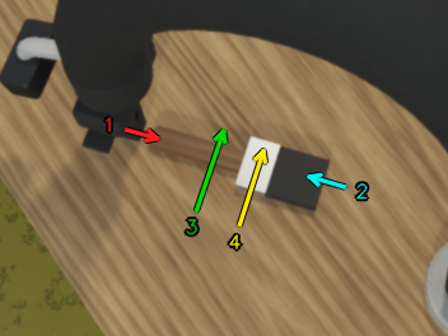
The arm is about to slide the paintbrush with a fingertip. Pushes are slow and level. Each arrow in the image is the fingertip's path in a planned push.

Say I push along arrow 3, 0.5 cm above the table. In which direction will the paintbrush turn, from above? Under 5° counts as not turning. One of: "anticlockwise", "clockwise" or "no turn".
clockwise
